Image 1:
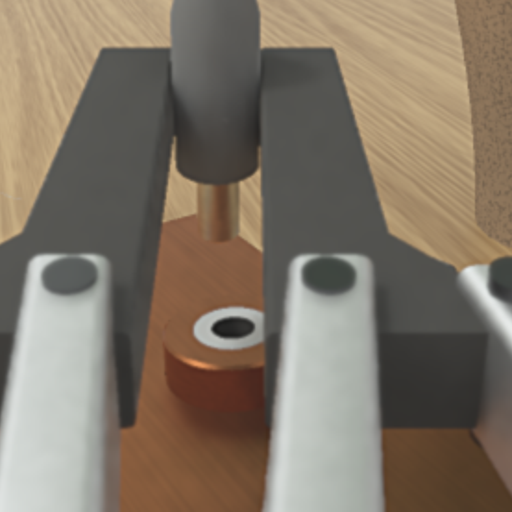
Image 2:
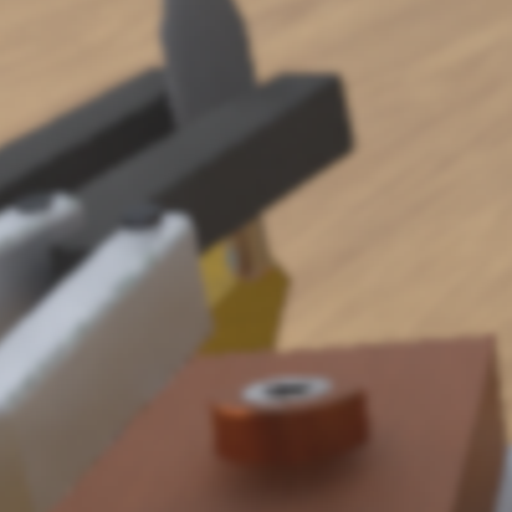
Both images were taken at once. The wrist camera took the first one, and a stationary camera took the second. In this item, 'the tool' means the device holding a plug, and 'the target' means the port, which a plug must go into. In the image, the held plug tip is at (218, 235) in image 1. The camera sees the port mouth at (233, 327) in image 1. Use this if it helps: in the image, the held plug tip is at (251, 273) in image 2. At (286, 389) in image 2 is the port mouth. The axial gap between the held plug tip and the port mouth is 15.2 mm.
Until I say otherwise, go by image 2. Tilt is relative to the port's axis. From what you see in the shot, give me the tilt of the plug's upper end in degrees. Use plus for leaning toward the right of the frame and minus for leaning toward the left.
-4°
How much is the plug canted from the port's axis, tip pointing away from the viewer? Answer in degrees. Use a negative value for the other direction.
9
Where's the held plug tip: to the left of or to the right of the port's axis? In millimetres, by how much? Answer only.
Left, 2.5 mm
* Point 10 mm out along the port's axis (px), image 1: (230, 262)
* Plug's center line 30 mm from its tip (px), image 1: (215, 24)
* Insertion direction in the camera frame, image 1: [0.04, 0.96, 0.29]
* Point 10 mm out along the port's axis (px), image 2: (276, 310)
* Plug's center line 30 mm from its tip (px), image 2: (204, 41)
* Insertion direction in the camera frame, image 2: [0.13, 0.99, 0.11]
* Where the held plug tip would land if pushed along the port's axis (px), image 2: (266, 394)
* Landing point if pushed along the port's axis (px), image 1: (223, 337)
